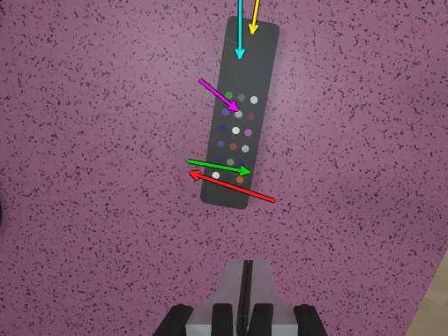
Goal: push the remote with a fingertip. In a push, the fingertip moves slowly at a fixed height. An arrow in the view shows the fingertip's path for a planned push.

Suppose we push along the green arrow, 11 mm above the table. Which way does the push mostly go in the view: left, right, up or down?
right

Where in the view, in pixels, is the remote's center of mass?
[238, 116]

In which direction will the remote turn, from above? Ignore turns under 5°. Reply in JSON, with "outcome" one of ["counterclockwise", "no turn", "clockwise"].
{"outcome": "counterclockwise"}
